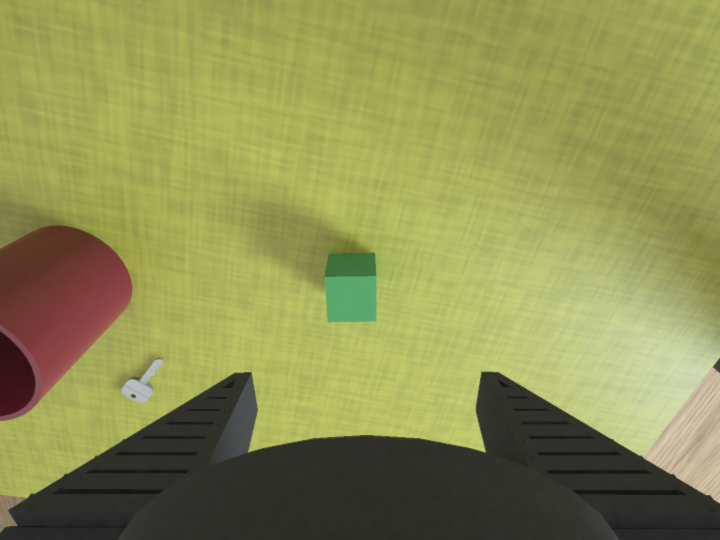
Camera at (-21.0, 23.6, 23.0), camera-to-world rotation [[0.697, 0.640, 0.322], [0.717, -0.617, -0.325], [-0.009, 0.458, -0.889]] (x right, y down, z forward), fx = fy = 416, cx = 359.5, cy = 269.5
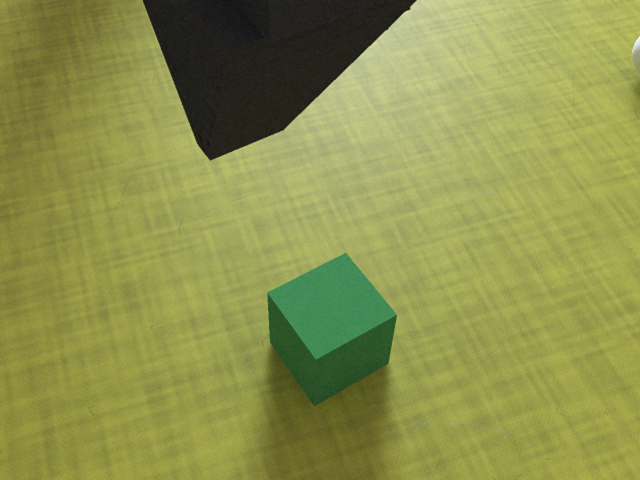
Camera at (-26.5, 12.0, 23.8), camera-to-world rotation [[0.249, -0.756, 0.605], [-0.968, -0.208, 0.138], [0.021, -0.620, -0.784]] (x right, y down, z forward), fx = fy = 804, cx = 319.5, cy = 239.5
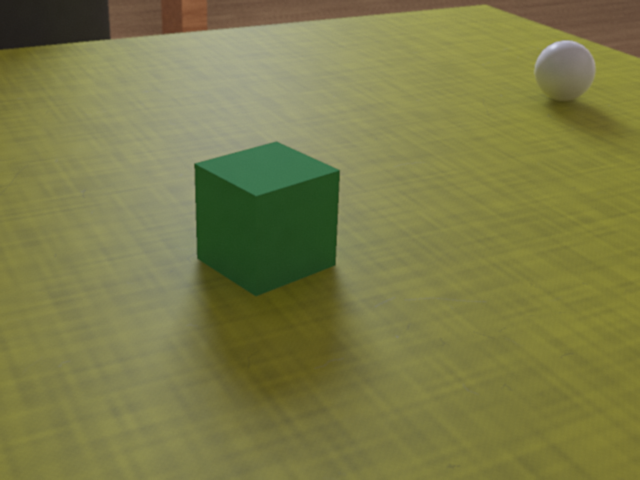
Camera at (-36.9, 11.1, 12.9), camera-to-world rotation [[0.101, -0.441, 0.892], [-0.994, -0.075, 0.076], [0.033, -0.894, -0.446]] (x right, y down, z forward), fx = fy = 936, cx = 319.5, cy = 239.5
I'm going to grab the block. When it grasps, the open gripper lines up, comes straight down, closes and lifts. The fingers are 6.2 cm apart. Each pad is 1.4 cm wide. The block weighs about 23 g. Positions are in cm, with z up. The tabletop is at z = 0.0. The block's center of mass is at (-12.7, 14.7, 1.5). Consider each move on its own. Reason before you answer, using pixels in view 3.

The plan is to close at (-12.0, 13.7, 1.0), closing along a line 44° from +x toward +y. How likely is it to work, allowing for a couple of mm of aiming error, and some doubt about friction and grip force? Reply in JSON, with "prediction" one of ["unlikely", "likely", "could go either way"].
Open fingertips: (245, 187) and (372, 262)
Their height above the table: 1.0 cm
Way in: clear.
The fingers overlap it by 2.0 cm from their tips.
Width at the pads: 2.8 cm
Once gripped, the pads press on it head-on.
Weight: about 23 g
Center of mass: (266, 215), 1.3 cm horizontally from the middle of where it's gripped
The pads can hold that.
Answer: {"prediction": "likely"}

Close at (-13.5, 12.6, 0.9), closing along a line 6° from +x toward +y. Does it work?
Open fingertips: (335, 307) and (333, 206)
Their height above the table: 0.9 cm
Way in: clear.
The fingers overlap it by 2.1 cm from their tips.
They meet a corner or a slope.
That's too steep for friction to hold.
Answer: No.

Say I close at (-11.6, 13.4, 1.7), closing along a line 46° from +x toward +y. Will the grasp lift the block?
Open fingertips: (252, 165) and (389, 234)
Their height above the table: 1.7 cm
Way in: clear.
The fingers overlap it by 1.3 cm from their tips.
Width at the pads: 2.8 cm
Once gripped, the pads press on it head-on.
Weight: about 23 g
Center of mass: (266, 215), 1.4 cm horizontally from the middle of where it's gripped
The pads can hold that.
Answer: Yes.

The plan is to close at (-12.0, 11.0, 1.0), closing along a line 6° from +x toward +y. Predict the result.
Open fingertips: (402, 281) and (388, 188)
Their height above the table: 1.0 cm
Way in: clear.
Between the pads: nothing. They close 1.0 cm to the side of it.
Answer: The fingers miss it, and close on air.

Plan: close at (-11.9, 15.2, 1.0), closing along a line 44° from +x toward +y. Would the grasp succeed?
Open fingertips: (196, 185) and (316, 258)
Their height above the table: 1.0 cm
Way in: clear.
The fingers overlap it by 2.1 cm from their tips.
Width at the pads: 2.7 cm
Once gripped, the pads press on it head-on.
Weight: about 23 g
Center of mass: (266, 215), 0.1 cm horizontally from the middle of where it's gripped
The pads can hold that.
Answer: Yes

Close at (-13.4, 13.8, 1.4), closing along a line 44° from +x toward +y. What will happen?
Open fingertips: (232, 194) and (367, 275)
Their height above the table: 1.4 cm
Way in: clear.
The fingers overlap it by 1.6 cm from their tips.
Width at the pads: 2.7 cm
Once gripped, the pads press on it head-on.
Weight: about 23 g
Center of mass: (266, 215), 0.2 cm horizontally from the middle of where it's gripped
The pads can hold that.
Answer: It's held firmly, and lifts cleanly.
